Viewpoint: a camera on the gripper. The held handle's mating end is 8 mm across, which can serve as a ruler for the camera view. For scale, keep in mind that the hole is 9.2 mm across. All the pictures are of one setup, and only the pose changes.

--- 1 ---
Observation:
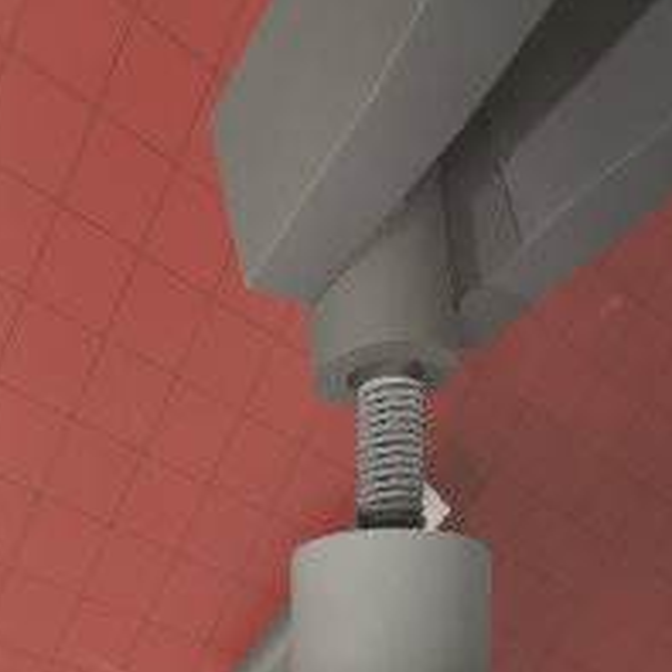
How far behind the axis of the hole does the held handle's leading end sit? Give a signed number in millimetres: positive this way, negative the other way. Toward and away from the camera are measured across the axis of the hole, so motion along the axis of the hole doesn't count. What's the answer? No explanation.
-1.3

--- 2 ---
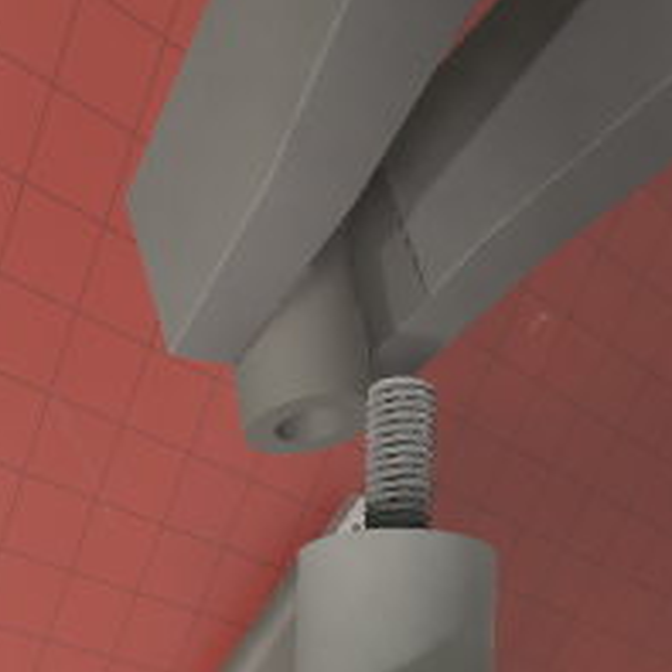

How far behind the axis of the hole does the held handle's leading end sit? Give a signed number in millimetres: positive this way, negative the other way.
-6.2

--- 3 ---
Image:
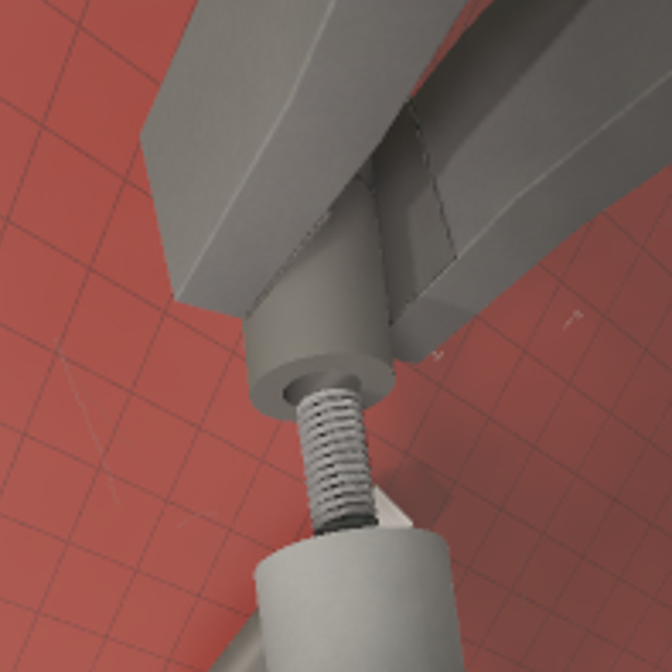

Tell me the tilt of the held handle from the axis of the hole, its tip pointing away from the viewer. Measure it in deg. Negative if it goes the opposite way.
+2

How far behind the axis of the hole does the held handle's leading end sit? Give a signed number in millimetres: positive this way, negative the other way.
+3.1

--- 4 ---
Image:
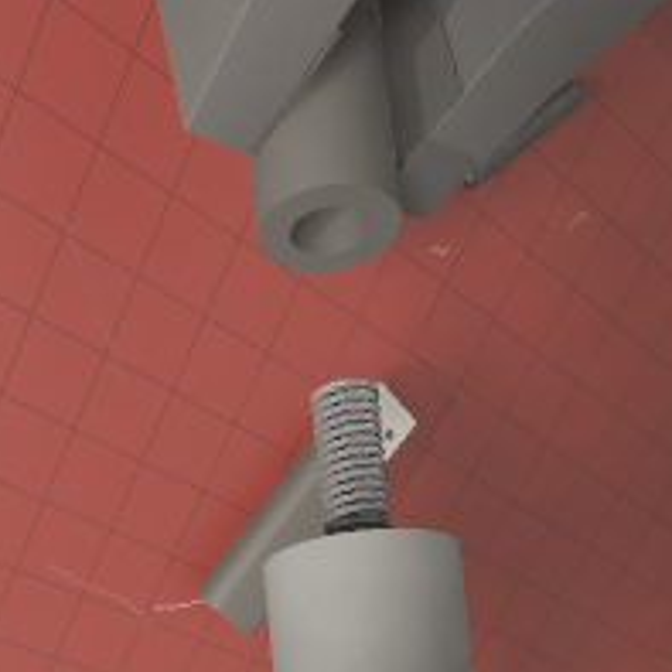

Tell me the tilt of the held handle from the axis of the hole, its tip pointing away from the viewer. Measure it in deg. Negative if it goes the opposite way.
0

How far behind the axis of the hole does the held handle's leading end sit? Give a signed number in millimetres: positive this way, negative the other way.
0.0

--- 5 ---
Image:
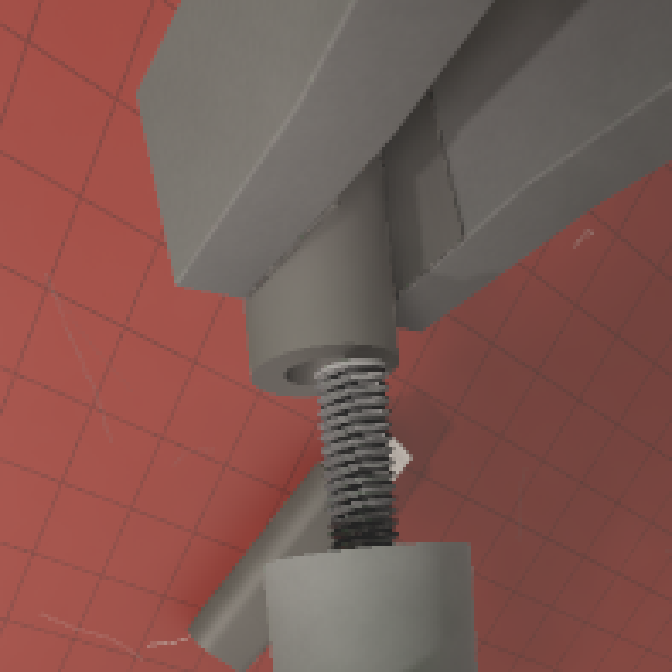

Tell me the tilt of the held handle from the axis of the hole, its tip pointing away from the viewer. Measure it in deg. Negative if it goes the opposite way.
-4

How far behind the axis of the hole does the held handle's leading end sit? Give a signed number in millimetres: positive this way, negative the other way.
-7.1

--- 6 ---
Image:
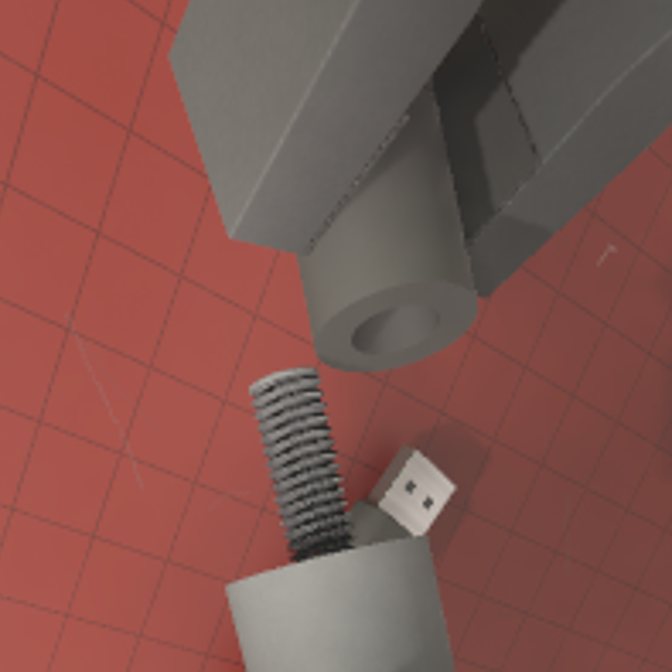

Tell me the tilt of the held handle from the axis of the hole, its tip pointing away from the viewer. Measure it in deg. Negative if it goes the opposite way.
-12

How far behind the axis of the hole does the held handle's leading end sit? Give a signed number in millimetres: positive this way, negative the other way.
+2.4

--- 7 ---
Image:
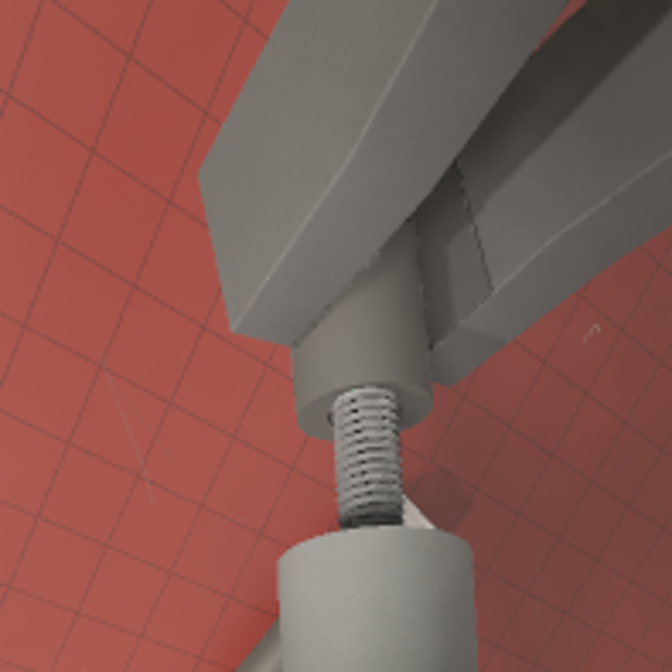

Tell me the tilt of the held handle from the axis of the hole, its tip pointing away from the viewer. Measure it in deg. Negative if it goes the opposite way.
+4

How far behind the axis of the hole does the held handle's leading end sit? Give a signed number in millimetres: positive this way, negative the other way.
-4.3

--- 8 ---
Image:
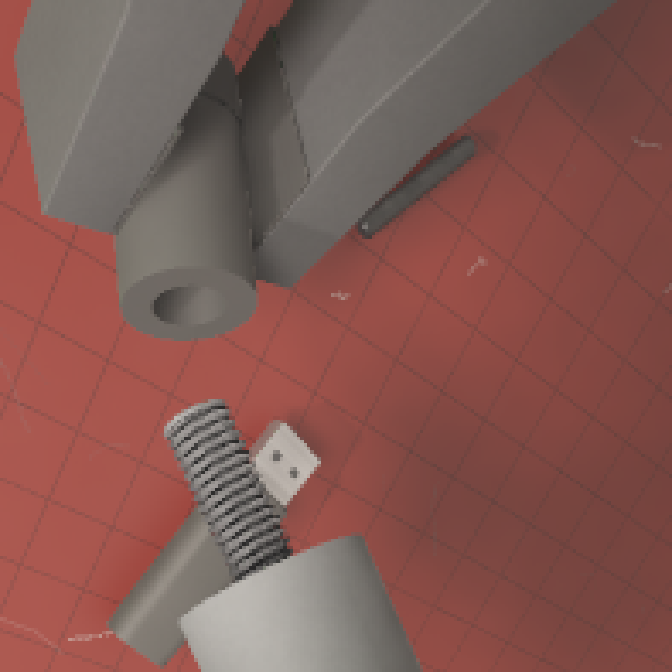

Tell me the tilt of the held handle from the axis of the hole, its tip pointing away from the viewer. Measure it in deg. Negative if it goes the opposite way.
-6

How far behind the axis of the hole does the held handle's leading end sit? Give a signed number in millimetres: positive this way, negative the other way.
-11.8
